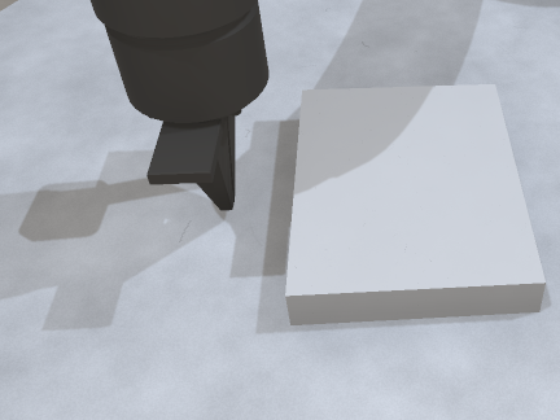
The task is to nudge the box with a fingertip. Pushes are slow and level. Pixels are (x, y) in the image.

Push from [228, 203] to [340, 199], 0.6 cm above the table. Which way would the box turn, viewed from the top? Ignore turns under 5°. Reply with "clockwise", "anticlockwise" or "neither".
neither
